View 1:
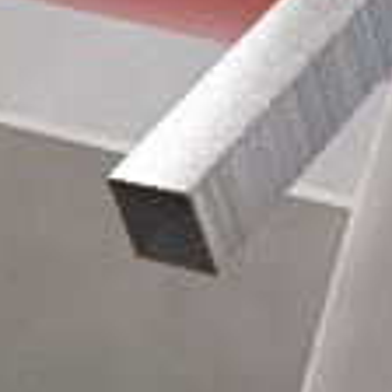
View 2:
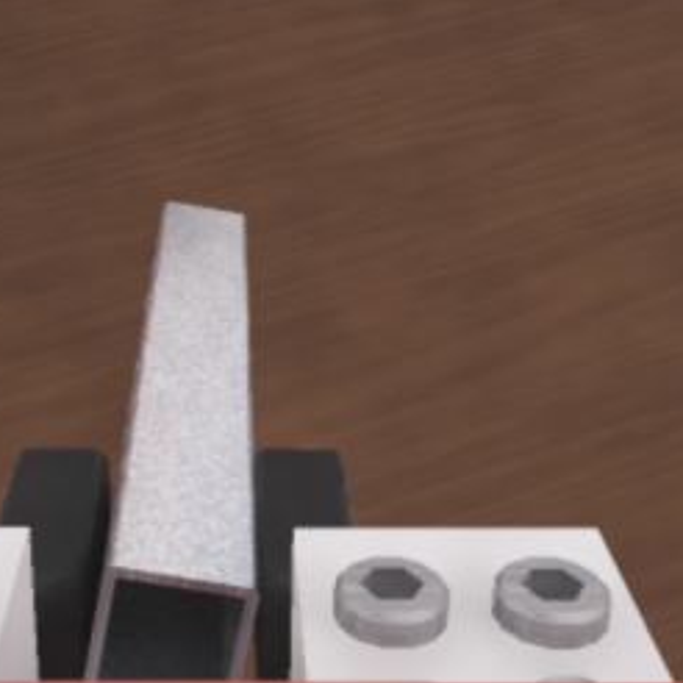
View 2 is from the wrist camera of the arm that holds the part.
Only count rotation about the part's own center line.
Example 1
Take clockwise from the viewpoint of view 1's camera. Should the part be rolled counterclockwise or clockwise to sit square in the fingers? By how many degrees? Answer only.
Clockwise, 11°
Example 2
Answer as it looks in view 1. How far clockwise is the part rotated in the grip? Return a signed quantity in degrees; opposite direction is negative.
-11
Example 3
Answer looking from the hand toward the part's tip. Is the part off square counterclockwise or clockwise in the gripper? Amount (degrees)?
Clockwise, 11°
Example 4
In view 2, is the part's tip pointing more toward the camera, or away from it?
Away
